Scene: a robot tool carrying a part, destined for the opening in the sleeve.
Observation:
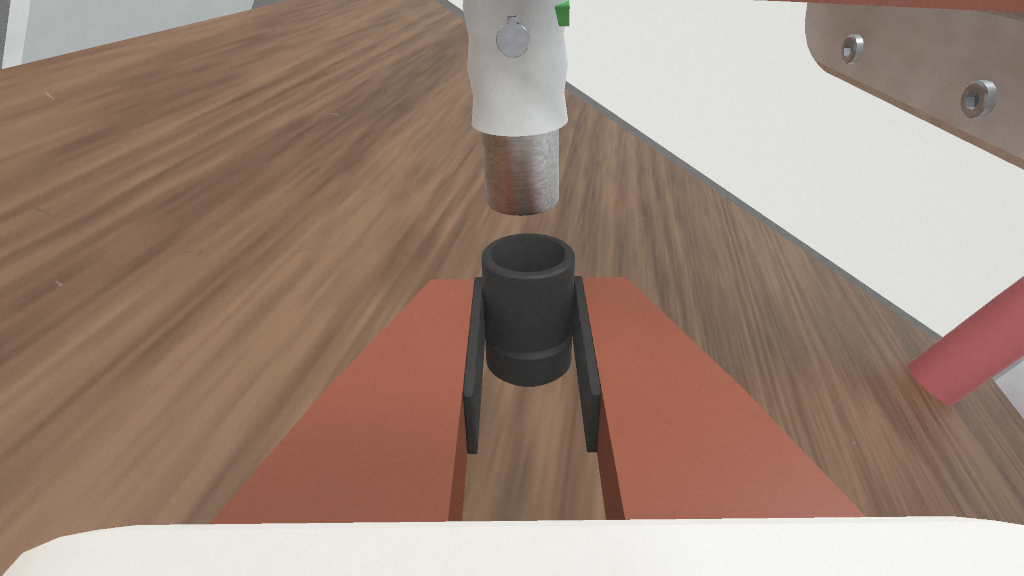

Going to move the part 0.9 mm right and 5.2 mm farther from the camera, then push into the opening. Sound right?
Not yet. That move goes the wrong way. Shift the part 0.9 mm right and 5.2 mm closer to the camera. Then slide it straight in.
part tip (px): (522, 200)
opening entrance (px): (528, 253)
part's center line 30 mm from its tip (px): (515, 12)
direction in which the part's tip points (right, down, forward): [0.04, 0.85, 0.52]
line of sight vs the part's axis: 66 degrees
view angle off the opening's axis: 62 degrees
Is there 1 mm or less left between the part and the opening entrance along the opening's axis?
no
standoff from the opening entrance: 7.4 mm
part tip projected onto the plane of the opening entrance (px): (523, 239)
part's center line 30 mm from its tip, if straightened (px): (520, 12)
